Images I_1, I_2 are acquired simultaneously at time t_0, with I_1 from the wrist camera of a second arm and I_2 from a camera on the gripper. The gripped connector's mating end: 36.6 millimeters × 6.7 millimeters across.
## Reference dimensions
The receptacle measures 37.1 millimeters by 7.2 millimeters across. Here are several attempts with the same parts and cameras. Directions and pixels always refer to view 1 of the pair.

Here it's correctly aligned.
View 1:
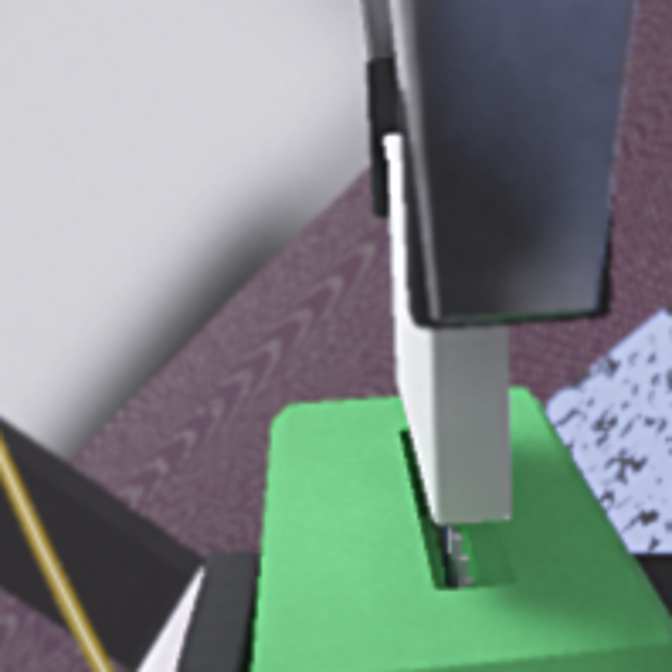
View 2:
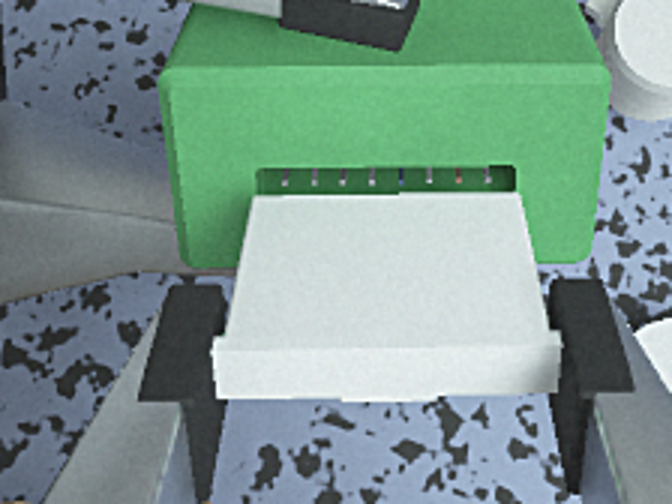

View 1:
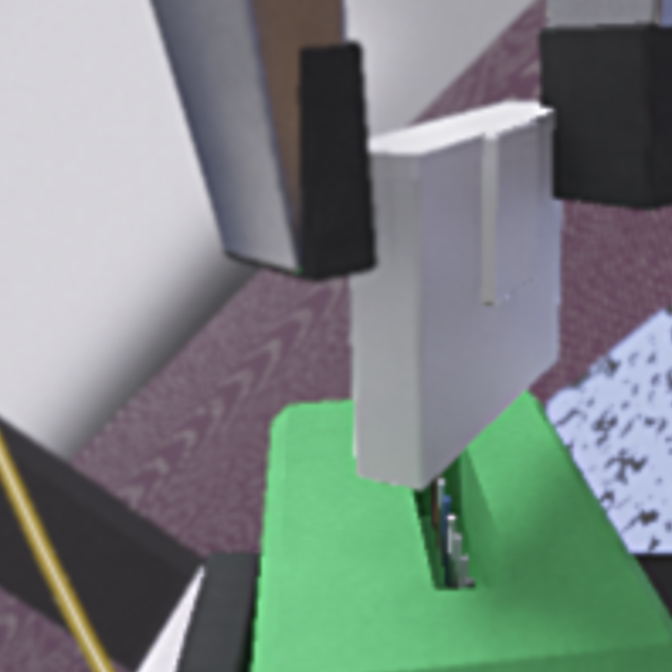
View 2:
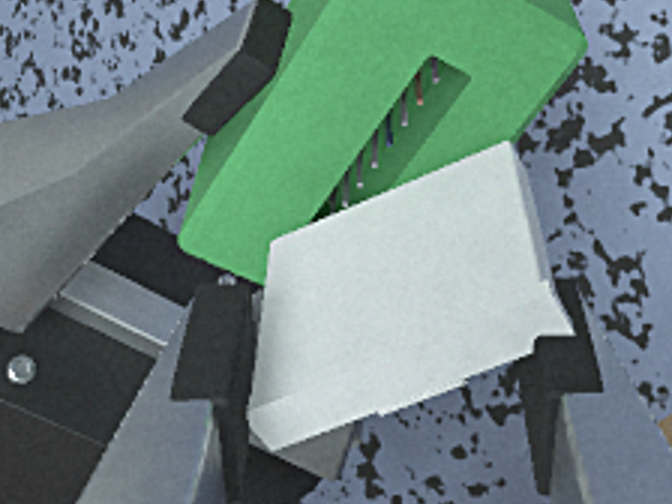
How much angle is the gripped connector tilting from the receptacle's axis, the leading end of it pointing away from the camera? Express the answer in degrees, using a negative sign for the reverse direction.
1
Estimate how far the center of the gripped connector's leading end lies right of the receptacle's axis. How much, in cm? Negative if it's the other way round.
0.25
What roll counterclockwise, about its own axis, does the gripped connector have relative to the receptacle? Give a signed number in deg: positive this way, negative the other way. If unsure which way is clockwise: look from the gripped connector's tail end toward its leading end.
-31
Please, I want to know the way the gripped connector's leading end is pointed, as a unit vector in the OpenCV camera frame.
[0.01, 0.97, 0.26]
